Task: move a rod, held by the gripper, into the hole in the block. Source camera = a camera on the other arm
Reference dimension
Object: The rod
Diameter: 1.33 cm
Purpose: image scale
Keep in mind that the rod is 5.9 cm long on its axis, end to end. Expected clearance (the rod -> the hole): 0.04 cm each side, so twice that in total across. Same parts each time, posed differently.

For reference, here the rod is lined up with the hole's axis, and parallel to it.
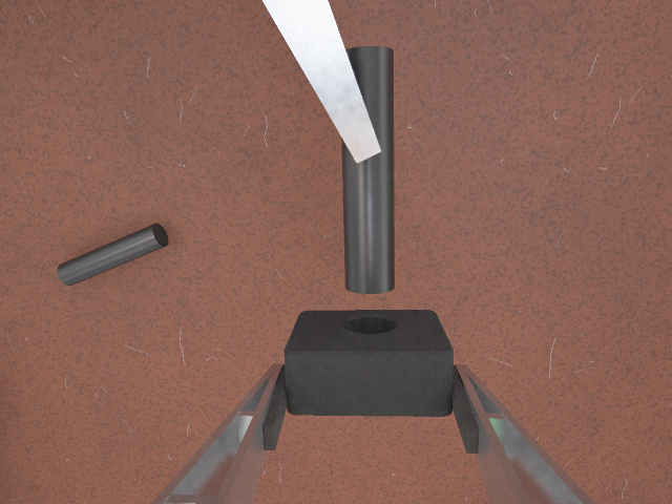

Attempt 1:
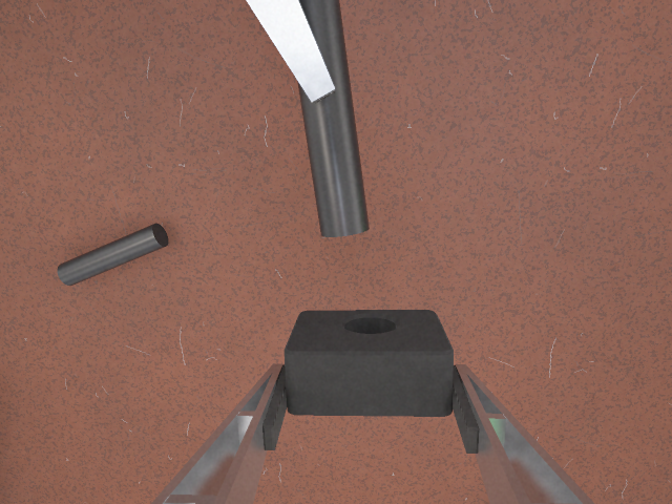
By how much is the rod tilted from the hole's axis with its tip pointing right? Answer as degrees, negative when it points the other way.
7
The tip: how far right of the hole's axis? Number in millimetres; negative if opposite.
-6.4
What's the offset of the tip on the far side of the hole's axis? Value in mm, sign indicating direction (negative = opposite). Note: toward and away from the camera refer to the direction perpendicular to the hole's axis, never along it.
3.8
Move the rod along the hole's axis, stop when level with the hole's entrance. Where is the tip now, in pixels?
[347, 318]
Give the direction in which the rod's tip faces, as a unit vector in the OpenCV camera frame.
[0.14, 0.97, 0.20]

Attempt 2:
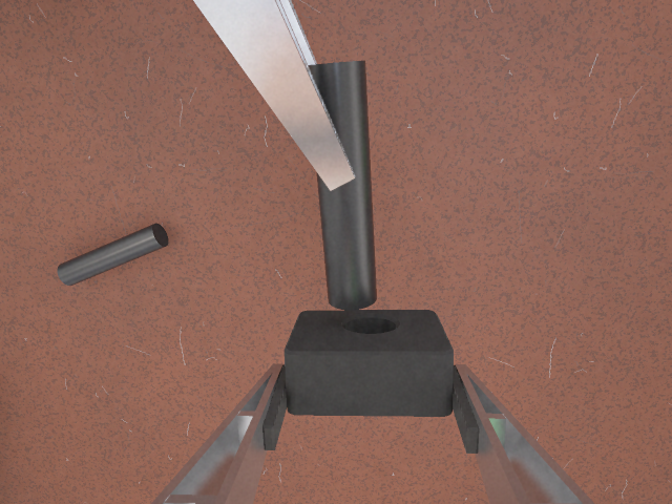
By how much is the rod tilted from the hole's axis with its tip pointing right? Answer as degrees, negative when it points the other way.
2
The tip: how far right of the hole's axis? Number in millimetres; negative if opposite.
-4.7
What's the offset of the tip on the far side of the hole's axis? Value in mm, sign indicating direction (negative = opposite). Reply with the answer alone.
0.1
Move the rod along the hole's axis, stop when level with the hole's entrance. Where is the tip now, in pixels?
[352, 322]
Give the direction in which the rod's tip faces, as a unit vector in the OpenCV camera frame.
[0.08, 0.94, 0.35]
